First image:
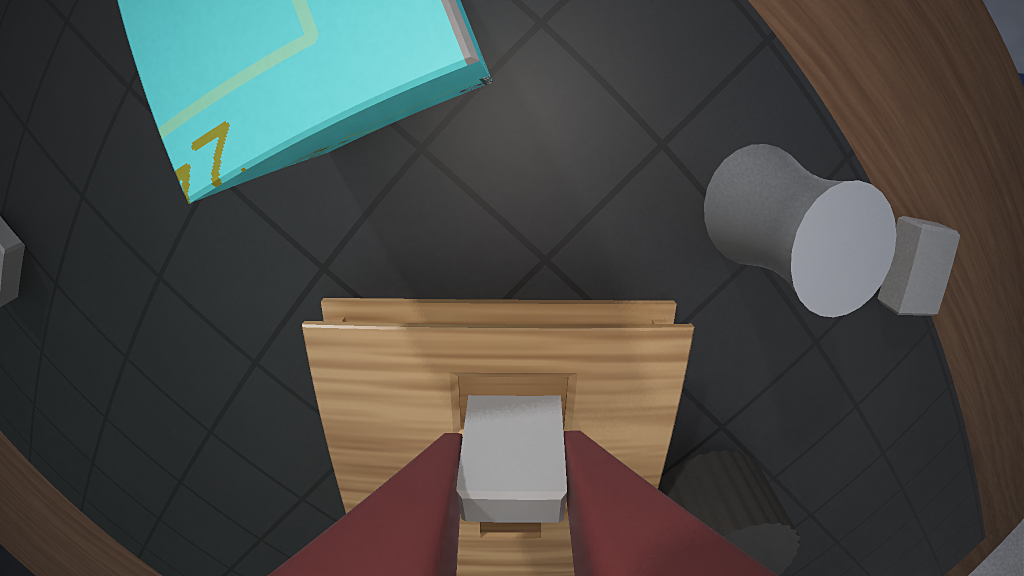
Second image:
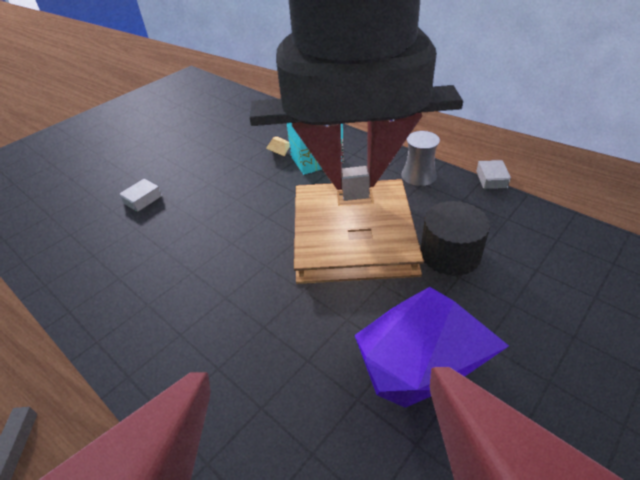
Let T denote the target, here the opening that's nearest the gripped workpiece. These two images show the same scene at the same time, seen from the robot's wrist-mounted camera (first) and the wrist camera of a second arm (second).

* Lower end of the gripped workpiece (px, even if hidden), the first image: (514,408)
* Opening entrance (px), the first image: (513,407)
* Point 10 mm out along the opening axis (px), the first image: (513,439)
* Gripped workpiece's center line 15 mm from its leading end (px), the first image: (513,470)
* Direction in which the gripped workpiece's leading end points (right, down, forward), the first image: [0.03, -0.53, 0.85]
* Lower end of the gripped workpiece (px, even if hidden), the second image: (355,195)
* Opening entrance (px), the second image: (355,197)
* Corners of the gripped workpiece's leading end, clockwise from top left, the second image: (343,192), (366,190), (367,198), (344,200)
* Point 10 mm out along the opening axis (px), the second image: (355,185)
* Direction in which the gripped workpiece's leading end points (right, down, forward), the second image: [0.09, 0.59, 0.80]
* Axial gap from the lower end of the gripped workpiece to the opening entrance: 1.1 mm
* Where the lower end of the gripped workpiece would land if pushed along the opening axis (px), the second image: (355,196)
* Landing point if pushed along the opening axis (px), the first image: (514,405)

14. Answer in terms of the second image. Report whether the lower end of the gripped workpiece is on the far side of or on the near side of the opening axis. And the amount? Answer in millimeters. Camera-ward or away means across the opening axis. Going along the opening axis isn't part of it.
0.5 mm to the far side

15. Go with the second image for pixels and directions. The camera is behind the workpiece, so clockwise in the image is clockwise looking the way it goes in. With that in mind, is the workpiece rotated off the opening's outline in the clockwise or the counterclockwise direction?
It's rotated off in the counterclockwise direction.

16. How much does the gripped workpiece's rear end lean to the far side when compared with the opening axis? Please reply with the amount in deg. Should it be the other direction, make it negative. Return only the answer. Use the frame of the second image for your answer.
-10

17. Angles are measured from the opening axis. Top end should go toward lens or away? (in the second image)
away
